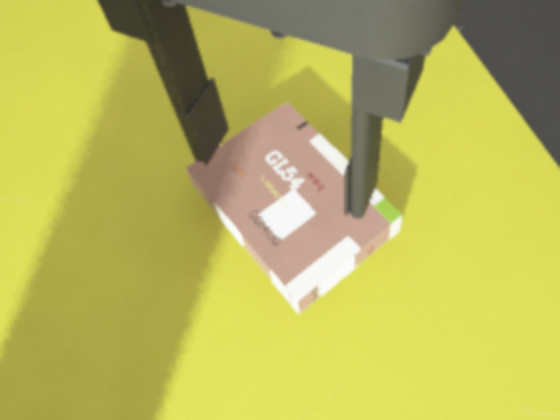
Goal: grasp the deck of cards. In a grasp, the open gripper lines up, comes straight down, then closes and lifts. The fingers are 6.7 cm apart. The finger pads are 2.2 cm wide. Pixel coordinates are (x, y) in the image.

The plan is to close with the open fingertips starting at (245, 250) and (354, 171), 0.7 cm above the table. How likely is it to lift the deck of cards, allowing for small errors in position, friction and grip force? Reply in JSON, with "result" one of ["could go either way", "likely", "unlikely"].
{"result": "could go either way"}
